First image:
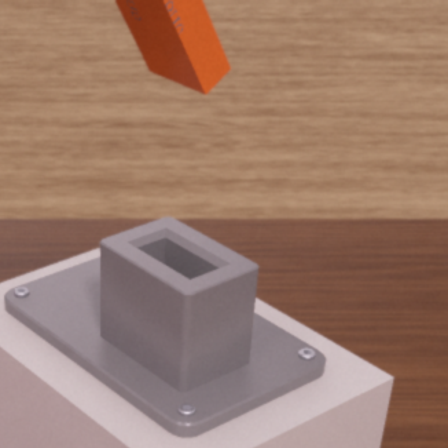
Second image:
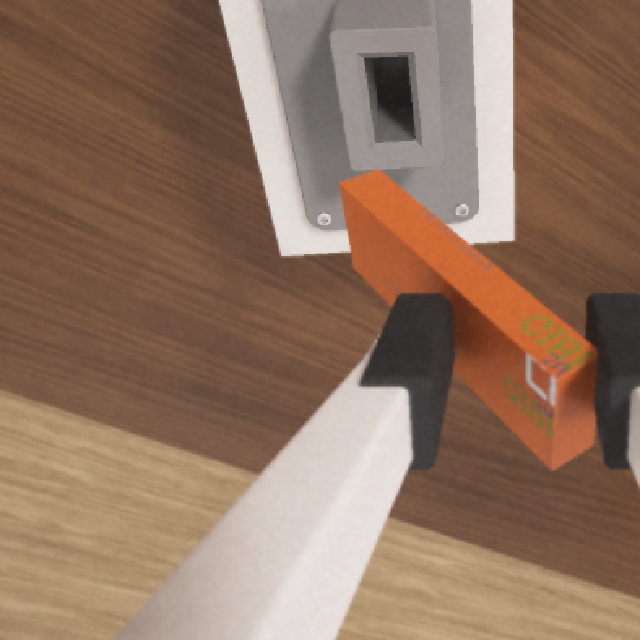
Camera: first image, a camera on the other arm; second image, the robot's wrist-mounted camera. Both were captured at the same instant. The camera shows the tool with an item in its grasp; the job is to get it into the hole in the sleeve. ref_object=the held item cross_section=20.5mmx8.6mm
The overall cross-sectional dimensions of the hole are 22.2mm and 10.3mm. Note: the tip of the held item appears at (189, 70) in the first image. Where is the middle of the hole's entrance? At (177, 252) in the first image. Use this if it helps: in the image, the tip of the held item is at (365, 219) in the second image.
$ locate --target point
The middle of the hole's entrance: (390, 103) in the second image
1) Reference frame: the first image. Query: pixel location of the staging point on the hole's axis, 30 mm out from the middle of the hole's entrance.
(183, 138)
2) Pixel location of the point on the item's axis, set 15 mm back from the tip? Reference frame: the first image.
(166, 19)
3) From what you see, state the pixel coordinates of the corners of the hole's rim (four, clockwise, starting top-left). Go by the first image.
(135, 242), (165, 231), (221, 263), (190, 275)
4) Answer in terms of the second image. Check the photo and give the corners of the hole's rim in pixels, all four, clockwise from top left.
(363, 60), (407, 58), (415, 143), (374, 145)
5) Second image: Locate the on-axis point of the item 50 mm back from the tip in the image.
(513, 356)
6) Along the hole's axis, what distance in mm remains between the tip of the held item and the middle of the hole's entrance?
44 mm
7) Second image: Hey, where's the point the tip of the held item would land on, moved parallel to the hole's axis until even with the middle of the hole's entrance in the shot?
(372, 121)
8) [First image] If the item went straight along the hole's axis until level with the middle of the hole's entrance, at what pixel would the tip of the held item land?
(181, 240)
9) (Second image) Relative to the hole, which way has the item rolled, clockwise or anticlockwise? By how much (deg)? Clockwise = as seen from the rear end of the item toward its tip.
0°
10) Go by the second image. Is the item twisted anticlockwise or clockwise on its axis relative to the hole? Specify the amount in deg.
0°
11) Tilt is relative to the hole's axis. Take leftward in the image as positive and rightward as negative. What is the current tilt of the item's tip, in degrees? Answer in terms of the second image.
30°
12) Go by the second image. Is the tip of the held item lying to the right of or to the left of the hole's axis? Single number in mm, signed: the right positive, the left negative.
-4
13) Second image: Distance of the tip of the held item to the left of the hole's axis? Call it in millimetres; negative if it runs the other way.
4
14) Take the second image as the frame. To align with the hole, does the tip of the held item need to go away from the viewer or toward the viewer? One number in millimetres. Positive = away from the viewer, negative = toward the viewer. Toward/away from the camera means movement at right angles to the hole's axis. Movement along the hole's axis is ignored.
-5
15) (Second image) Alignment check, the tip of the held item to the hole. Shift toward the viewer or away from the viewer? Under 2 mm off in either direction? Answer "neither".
toward
